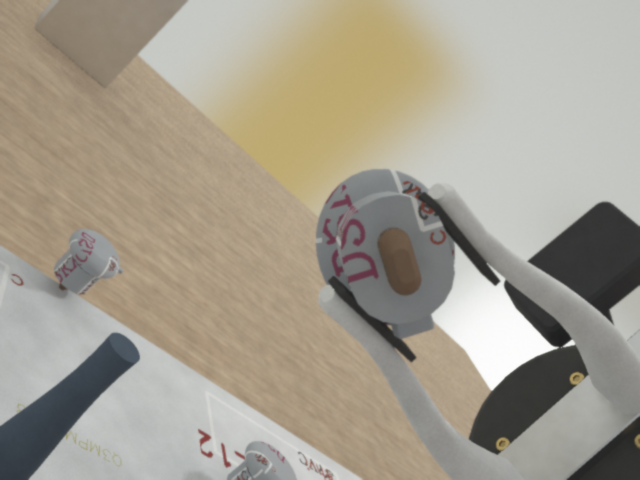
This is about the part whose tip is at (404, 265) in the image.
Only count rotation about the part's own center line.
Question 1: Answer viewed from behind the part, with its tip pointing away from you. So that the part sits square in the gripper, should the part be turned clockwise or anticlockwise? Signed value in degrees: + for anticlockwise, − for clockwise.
-25.9
